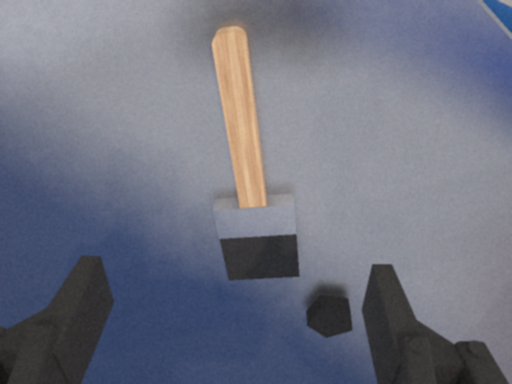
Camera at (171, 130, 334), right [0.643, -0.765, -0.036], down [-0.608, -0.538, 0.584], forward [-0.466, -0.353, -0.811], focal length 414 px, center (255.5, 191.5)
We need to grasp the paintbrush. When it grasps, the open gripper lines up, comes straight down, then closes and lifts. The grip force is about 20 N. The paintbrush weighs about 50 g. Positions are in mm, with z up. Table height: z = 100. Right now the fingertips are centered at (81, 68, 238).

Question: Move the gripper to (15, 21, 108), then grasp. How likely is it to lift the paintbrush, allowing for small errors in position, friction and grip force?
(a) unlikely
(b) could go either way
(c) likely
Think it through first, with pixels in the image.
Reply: Open fingertips: (181, 220) and (306, 223)
Their height above the table: 8 mm
Way in: clear.
The fingers overlap it by 5 mm from their tips.
Width at the pads: 56 mm
Once gripped, the pads press on it head-on.
Weight: about 50 g
Center of mass: (253, 202), 18 mm horizontally from the middle of where it's gripped
The pads can hold that.
Answer: c

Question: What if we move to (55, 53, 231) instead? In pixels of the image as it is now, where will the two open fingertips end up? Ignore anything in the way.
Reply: (117, 317) and (339, 325)

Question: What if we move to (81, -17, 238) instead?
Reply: (288, 374) and (504, 381)

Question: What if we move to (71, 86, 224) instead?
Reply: (62, 243) and (304, 250)

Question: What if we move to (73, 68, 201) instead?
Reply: (126, 226) and (335, 231)
